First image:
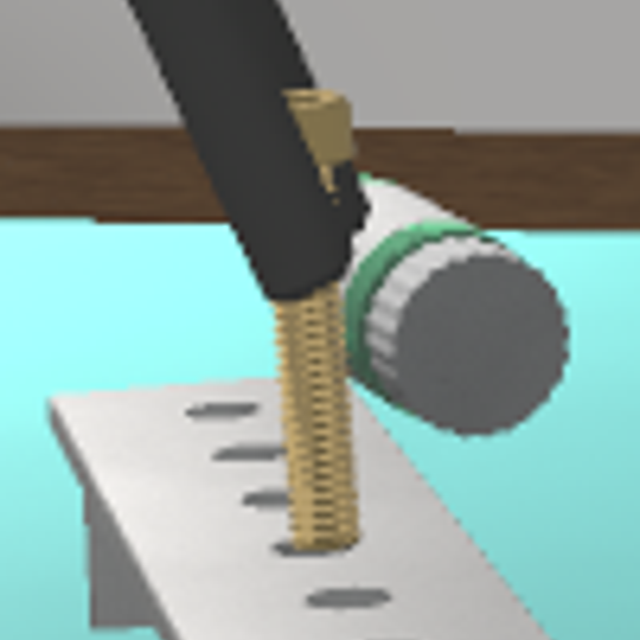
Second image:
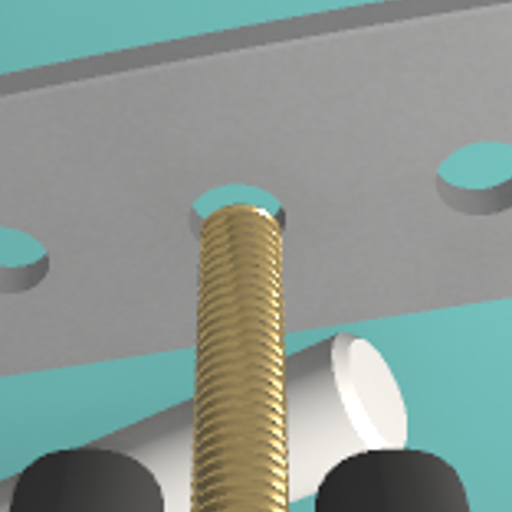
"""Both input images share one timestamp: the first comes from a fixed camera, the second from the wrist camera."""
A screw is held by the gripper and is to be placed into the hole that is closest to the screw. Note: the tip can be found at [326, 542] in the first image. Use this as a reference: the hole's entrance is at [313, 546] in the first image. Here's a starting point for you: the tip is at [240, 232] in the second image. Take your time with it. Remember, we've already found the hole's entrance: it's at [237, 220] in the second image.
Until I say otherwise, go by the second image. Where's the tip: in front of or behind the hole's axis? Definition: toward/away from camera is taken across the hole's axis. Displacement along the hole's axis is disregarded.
Behind
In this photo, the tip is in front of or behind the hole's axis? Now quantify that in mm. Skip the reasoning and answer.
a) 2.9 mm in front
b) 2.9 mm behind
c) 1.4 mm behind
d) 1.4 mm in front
c
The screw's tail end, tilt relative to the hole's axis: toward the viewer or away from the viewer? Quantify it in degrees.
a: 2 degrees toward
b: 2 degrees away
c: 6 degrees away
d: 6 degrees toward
a
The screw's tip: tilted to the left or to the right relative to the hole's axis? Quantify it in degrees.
0 degrees
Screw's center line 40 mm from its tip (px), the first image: [296, 173]
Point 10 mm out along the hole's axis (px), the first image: [309, 455]
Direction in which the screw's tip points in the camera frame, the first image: [0.11, 0.93, 0.36]
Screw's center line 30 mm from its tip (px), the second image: [240, 476]
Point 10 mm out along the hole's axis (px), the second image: [236, 295]
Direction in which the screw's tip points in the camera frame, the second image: [0.00, -0.70, 0.71]
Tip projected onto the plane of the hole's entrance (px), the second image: [240, 230]
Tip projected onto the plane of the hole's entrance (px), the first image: [326, 545]
